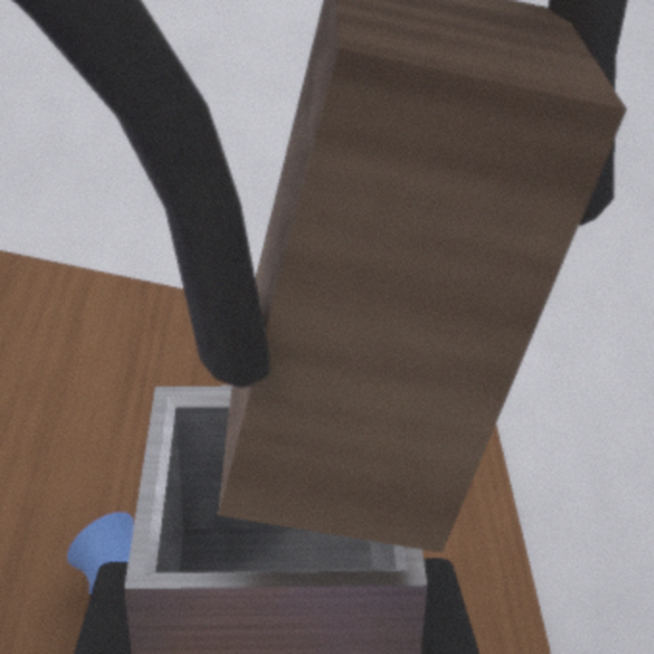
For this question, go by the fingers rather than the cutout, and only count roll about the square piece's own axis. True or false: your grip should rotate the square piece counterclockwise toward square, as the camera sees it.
True
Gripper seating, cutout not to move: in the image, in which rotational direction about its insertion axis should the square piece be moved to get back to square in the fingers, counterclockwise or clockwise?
Counterclockwise
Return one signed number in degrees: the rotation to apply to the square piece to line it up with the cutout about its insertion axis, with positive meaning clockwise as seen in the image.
-2
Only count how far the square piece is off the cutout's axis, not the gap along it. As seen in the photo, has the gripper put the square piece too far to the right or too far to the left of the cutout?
It has put it too far to the right.
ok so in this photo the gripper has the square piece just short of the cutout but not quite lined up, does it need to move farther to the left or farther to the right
farther to the left
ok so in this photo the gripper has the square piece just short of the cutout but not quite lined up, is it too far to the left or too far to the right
too far to the right
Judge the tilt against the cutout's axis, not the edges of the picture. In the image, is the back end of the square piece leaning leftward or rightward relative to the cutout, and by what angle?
Rightward, 12°
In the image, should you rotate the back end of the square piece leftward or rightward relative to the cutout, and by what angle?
Leftward, 12°
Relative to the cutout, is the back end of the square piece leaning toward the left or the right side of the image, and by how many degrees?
Toward the right side, 12 degrees
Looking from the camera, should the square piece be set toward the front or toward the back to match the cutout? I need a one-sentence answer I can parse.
It should be set toward the back.
